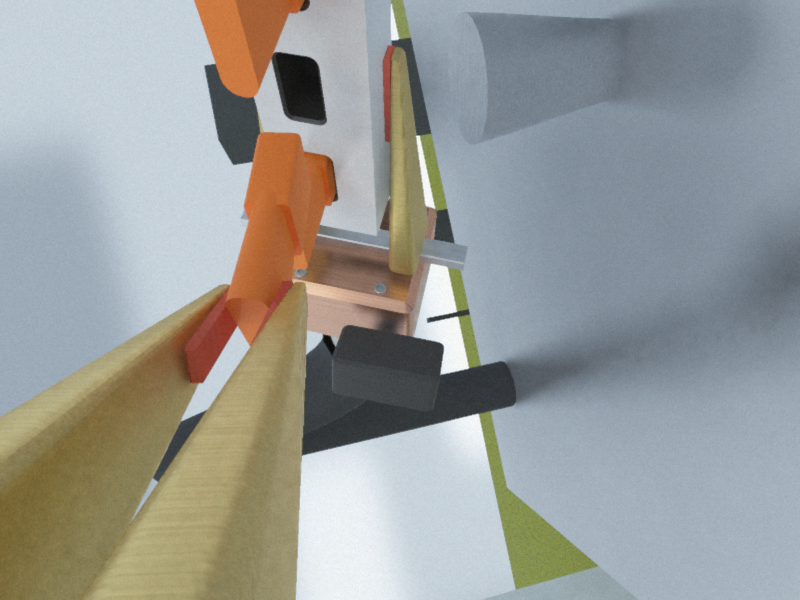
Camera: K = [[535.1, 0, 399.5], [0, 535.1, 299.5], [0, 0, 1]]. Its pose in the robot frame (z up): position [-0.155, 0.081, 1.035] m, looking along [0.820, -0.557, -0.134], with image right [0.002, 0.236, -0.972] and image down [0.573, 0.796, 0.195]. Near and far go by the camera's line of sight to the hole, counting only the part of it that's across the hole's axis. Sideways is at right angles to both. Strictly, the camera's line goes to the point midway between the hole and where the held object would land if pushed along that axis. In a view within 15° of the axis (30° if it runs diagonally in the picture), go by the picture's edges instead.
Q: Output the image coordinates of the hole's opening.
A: (300, 91)
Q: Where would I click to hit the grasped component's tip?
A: (286, 160)
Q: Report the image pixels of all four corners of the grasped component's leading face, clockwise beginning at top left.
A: (259, 131), (300, 132), (311, 186), (275, 185)
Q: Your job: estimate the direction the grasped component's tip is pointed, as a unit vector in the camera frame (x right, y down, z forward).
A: [0.03, -0.88, 0.47]
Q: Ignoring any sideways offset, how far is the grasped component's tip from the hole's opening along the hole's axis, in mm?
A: 23.9 mm
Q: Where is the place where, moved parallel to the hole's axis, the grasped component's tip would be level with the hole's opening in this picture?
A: (316, 92)
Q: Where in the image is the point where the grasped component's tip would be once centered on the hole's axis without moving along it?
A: (269, 158)
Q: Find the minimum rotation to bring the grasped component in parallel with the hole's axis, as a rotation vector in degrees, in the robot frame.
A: [11, -1, 0]
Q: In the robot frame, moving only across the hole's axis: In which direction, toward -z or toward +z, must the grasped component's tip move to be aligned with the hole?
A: +z
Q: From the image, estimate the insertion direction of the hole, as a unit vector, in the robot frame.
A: [-0.11, -0.89, -0.45]
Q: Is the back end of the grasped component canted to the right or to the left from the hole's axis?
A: Right
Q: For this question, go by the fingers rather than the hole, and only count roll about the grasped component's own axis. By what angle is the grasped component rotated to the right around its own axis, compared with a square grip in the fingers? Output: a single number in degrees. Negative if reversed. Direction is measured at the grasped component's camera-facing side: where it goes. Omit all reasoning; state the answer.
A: 0
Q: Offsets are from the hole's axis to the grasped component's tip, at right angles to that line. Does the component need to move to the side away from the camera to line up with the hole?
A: Yes
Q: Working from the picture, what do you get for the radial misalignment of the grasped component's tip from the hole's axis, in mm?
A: 4.4 mm
